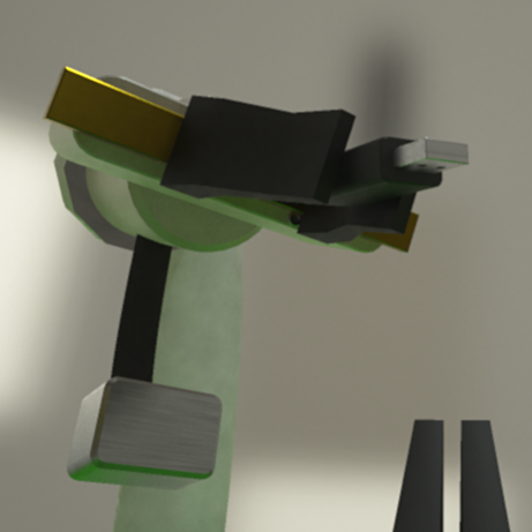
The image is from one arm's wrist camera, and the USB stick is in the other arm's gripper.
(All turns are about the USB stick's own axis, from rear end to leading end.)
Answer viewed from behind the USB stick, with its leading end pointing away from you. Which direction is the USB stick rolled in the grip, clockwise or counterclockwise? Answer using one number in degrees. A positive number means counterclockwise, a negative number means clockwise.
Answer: -16
